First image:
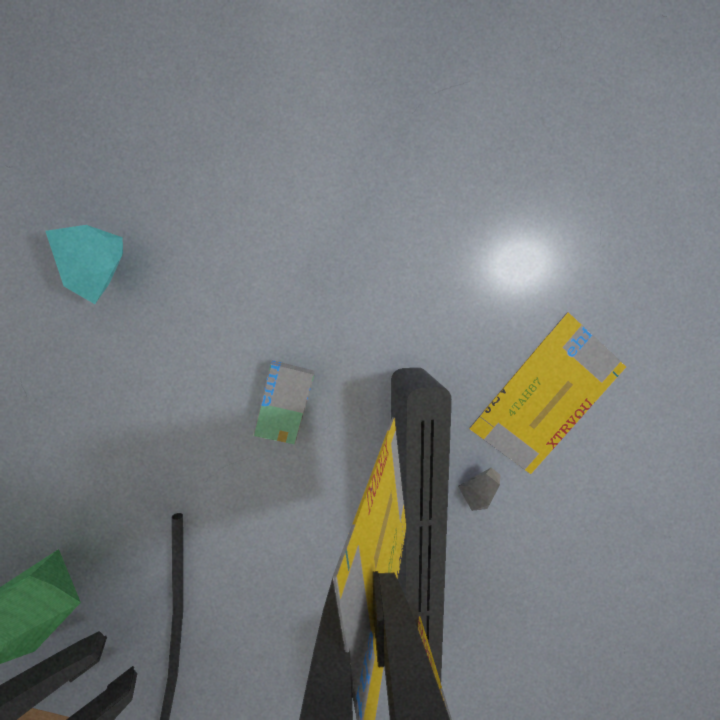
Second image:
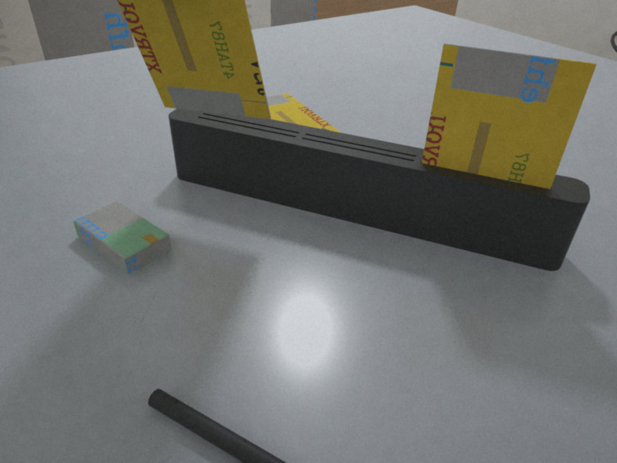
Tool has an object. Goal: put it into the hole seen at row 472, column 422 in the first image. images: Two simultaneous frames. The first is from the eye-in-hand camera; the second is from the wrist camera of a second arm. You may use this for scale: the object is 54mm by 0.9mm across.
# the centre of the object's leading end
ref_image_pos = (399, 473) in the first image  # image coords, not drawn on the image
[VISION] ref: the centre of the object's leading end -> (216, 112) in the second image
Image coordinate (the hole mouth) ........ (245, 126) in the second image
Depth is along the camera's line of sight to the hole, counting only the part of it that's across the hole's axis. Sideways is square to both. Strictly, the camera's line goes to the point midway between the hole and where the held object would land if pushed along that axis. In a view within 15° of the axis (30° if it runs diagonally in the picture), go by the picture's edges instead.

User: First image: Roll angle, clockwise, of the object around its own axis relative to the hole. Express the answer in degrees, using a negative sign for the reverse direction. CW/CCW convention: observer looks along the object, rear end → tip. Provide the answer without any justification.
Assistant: -6

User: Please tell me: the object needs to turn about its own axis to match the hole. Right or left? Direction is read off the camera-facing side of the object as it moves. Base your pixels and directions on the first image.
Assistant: right

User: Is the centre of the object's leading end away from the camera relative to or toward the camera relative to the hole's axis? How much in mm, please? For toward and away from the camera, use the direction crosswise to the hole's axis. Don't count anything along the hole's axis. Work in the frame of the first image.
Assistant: 12 mm toward

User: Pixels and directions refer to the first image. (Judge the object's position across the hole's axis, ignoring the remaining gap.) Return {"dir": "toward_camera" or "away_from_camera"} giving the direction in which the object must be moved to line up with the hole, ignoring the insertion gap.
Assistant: {"dir": "away_from_camera"}

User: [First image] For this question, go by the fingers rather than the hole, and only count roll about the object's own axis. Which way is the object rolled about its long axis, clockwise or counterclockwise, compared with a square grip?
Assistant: counterclockwise

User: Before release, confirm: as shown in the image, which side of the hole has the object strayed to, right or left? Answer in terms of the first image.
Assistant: Left

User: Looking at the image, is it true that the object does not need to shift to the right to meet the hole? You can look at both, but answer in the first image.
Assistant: No

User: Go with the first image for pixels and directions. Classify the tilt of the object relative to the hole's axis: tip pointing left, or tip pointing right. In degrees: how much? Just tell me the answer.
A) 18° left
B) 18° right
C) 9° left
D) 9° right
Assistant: B

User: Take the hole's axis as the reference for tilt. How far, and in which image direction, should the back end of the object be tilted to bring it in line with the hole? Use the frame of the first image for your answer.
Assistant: 18° to the right

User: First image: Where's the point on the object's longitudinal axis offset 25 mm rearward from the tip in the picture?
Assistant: (391, 508)

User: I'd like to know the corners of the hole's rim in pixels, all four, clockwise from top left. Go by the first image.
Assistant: (421, 422), (424, 421), (422, 519), (419, 519)

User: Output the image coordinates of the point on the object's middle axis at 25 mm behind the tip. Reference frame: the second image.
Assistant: (201, 67)

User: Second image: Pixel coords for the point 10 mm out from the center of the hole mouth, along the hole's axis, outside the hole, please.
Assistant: (244, 107)

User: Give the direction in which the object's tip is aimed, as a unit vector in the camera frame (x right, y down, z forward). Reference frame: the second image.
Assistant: [0.11, 0.57, 0.81]

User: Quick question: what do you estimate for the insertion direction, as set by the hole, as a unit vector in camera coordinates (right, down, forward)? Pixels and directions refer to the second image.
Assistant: [-0.03, 0.80, 0.59]

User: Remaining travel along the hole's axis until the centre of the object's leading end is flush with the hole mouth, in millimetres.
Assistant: 11 mm

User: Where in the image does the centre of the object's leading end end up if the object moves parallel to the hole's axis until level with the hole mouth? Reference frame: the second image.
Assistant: (218, 134)

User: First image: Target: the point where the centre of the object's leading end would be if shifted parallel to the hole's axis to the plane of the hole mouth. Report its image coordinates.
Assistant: (394, 461)

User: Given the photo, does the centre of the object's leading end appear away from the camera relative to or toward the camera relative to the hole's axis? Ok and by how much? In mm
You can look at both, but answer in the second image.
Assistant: 8 mm toward
